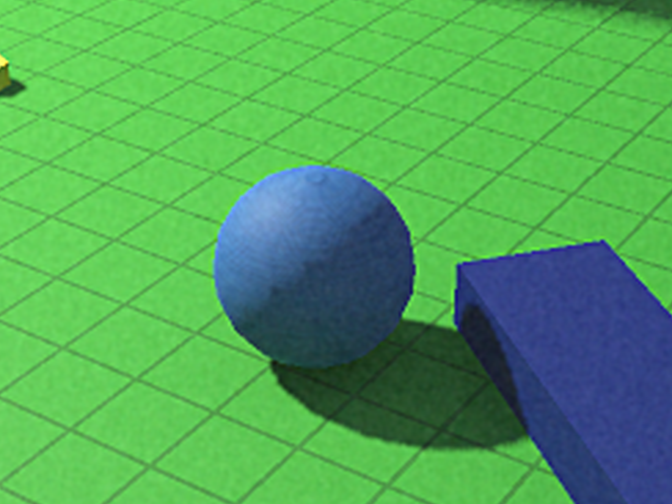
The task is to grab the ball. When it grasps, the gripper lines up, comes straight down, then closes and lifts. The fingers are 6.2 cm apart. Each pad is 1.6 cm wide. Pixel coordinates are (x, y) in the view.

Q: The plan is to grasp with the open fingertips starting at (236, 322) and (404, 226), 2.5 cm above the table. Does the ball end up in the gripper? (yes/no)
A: yes
